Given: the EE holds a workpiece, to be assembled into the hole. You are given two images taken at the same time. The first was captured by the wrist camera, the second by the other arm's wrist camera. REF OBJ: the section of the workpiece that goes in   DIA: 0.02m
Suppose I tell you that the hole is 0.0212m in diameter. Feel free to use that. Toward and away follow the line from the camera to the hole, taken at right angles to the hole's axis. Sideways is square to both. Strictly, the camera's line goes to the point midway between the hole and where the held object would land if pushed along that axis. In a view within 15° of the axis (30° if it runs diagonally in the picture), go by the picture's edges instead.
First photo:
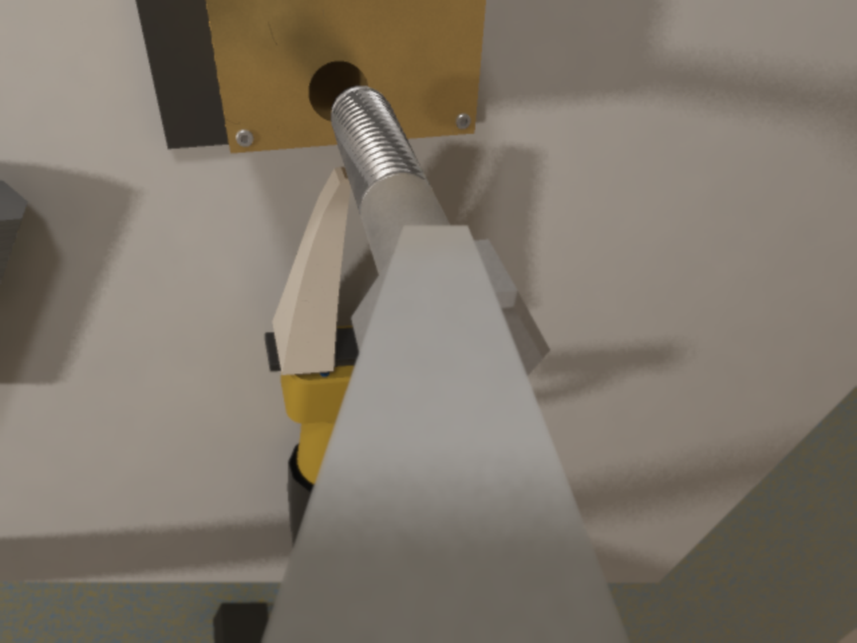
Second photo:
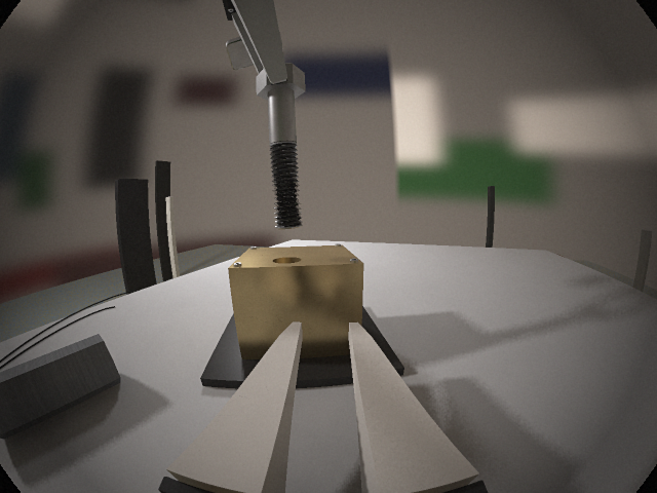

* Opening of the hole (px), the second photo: (286, 260)
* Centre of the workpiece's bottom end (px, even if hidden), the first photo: (361, 115)
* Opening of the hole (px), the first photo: (339, 92)
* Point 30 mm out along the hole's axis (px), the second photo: (285, 218)
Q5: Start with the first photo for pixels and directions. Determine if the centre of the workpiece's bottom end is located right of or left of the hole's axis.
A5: Right
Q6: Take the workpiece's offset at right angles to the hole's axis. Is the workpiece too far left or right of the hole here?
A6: right
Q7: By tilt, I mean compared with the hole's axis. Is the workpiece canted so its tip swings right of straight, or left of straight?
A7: Right
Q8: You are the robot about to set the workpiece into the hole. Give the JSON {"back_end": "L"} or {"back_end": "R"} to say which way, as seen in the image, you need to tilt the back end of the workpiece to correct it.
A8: {"back_end": "R"}
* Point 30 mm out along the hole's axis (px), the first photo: (357, 124)
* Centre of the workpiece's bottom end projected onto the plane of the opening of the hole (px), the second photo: (290, 259)
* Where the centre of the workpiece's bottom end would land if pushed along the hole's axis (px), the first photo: (346, 91)
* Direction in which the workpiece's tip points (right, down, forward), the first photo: [-0.24, -0.63, 0.74]
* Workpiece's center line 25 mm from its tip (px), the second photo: (286, 192)
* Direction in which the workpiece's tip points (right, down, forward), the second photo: [0.07, 0.98, 0.21]
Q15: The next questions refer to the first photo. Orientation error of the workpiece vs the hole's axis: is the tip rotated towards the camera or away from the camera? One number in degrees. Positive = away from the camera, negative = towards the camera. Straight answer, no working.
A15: 0
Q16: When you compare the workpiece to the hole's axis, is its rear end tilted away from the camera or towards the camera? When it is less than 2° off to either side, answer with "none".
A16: none
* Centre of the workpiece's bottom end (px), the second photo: (289, 227)
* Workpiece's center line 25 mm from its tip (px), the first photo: (374, 149)
